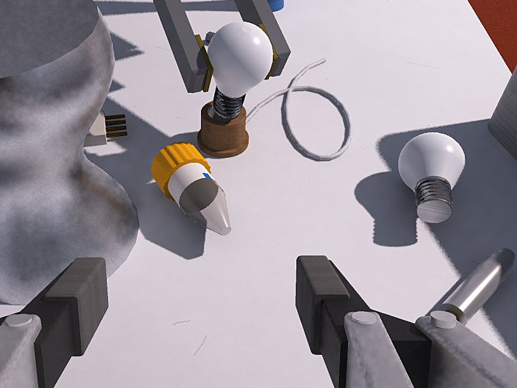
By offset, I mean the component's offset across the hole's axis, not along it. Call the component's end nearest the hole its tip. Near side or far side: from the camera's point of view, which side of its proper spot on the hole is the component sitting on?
Near side
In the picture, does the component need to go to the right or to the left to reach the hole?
It needs to go to the left.
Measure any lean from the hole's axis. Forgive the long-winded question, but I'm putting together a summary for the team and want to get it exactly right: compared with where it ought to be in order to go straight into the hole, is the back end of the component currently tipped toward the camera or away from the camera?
Toward
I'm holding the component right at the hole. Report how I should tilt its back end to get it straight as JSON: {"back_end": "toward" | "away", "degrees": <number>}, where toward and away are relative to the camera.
{"back_end": "away", "degrees": 12}
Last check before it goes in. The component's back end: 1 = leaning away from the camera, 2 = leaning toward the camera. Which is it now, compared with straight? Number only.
2
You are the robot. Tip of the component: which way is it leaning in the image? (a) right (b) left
b
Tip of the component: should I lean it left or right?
Right.
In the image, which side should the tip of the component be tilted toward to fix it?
Right
